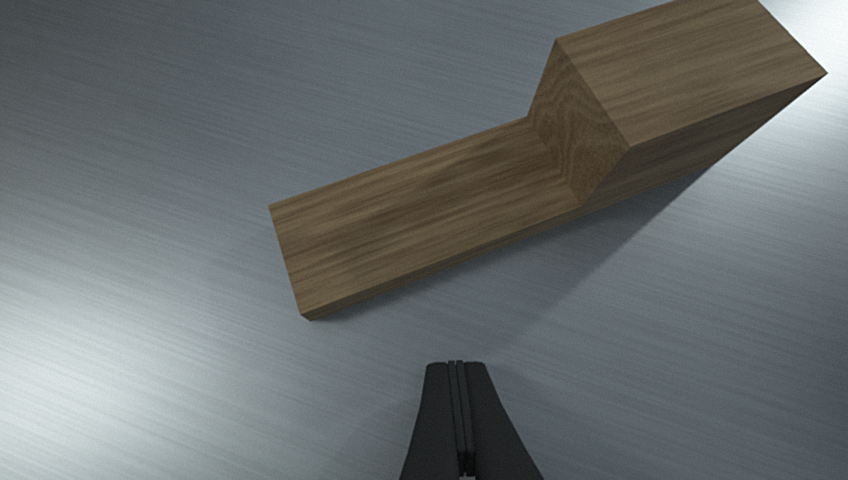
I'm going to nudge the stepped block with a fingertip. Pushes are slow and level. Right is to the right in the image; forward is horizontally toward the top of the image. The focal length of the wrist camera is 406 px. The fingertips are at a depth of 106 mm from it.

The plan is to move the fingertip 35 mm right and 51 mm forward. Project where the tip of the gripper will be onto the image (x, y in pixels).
[564, 196]

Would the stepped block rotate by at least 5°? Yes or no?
Yes

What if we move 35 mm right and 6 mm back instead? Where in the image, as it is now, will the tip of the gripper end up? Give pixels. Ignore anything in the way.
[593, 396]

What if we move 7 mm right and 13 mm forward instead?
[479, 321]
